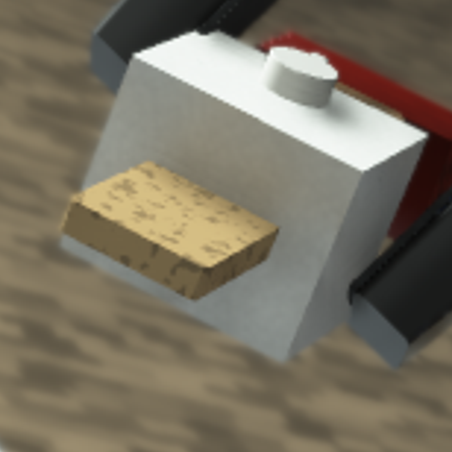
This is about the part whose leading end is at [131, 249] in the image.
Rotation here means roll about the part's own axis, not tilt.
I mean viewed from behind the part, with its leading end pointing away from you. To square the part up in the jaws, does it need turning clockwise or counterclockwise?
counterclockwise
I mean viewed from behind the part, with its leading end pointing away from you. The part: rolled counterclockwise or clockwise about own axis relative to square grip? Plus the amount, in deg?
18 degrees clockwise
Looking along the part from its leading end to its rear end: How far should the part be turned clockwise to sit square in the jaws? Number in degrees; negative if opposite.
18
